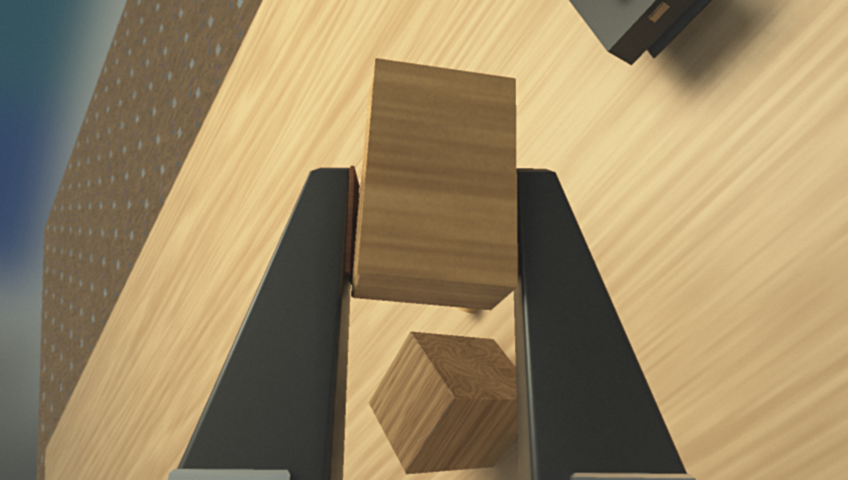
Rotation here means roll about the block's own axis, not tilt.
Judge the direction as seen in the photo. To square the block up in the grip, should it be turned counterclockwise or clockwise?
counterclockwise
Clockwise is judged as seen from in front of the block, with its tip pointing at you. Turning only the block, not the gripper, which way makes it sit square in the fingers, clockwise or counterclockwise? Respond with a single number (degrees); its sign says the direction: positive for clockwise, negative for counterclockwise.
+11
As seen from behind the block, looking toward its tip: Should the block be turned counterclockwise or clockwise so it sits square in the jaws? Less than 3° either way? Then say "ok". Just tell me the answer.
counterclockwise
